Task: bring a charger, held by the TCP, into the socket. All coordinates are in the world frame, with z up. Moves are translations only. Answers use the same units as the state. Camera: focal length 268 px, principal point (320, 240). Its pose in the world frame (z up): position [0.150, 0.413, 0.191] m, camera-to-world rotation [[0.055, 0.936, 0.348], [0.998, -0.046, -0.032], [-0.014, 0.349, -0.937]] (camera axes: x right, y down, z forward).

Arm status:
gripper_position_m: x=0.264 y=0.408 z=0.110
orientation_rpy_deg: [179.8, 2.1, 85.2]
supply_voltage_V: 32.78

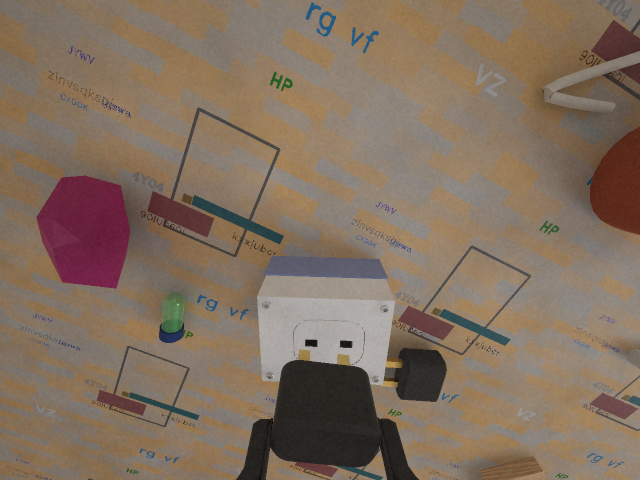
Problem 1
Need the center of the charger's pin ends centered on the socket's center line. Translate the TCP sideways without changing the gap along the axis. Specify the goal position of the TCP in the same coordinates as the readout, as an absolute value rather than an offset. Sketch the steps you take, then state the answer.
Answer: Now at x=0.264 y=0.408 z=0.110
Move by x=0.007 y=0.003 z=0.000
x: 0.264 + 0.007 = 0.271
y: 0.408 + 0.003 = 0.411
z: 0.110 + 0.000 = 0.110
Answer: x=0.271 y=0.411 z=0.110
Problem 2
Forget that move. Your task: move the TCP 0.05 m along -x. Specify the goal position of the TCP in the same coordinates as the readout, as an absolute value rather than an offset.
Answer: x=0.214 y=0.408 z=0.110
